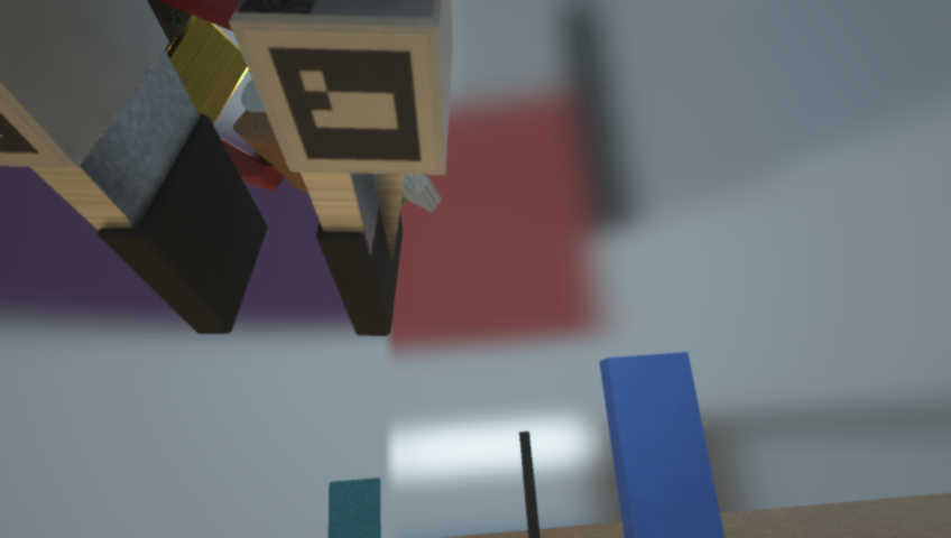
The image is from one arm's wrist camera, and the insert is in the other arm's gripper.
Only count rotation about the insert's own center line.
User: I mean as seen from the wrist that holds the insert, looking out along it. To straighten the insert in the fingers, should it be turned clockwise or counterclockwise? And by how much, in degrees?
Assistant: Clockwise, 5°
